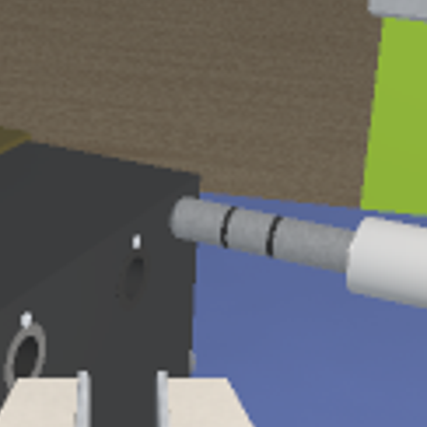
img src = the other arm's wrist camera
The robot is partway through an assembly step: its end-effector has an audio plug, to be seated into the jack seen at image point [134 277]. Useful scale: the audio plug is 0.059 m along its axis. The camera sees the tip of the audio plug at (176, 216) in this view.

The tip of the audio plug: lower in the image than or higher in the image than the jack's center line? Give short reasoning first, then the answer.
Tip at (176, 216), jack at (134, 277)
Gap along the axis ≈ 6.6 mm
Pushed straight in, it lands at (138, 208)
Its miss has a component of 69.1 px toward the top of the picture
Scale that way ≈ 6.28 px/mm
Offset = 69.1 / 6.28 = 11.0 mm
Answer: higher

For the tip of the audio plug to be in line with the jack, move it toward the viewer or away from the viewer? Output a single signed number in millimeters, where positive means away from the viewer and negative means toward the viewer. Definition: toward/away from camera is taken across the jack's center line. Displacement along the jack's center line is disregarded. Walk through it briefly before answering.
Tip at (176, 216), jack at (134, 277)
Gap along the axis ≈ 6.6 mm
Pushed straight in, it lands at (138, 208)
Its miss has a component of 10.6 px toward the viewer
Scale that way ≈ 2.65 px/mm
Offset = 10.6 / 2.65 = 4.0 mm
Answer: 4.0

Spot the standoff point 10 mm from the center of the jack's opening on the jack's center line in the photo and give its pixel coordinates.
(189, 291)

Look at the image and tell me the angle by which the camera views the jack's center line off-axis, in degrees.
65°

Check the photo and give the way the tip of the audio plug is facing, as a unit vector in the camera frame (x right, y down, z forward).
[-0.88, -0.25, 0.40]
